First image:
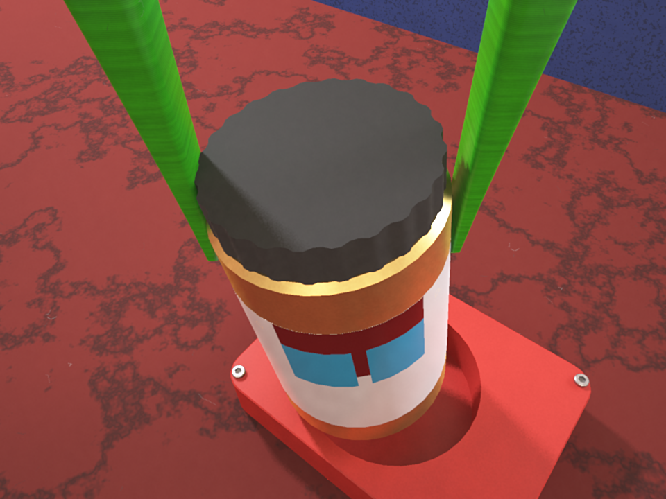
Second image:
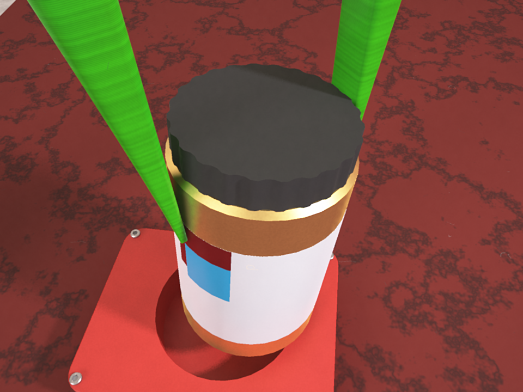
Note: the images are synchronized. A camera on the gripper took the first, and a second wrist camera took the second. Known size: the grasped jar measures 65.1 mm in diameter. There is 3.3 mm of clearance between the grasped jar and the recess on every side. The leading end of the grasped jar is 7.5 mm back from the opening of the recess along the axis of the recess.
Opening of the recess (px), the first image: (391, 375)
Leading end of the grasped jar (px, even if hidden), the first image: (362, 360)
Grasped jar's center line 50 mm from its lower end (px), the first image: (346, 289)
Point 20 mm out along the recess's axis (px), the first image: (394, 351)
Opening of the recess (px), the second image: (226, 307)
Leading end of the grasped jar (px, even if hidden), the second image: (248, 294)
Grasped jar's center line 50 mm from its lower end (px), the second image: (254, 231)
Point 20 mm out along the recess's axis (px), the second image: (222, 288)
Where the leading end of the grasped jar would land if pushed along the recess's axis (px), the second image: (249, 300)
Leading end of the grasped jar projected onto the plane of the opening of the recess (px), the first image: (361, 369)
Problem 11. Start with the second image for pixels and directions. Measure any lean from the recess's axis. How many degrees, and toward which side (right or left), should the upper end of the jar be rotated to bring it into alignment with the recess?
6° to the left
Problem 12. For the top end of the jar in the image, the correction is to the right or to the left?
left
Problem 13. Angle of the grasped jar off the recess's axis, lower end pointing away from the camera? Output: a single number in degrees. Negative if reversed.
-3
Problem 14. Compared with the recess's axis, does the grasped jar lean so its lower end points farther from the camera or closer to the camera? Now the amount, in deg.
Closer, 3°
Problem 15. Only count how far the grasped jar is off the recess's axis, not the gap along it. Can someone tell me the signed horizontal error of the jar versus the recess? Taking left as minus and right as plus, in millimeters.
+12 mm
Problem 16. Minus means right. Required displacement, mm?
12 mm
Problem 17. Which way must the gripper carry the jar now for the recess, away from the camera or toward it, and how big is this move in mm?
Toward the camera, 1 mm.
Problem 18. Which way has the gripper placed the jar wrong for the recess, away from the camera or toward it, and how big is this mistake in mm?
Away from the camera, 1 mm.
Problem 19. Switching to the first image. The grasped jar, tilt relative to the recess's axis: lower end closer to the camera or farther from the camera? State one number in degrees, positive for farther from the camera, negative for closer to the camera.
2
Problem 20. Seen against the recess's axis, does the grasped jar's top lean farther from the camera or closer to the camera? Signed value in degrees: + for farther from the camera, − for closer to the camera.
-2
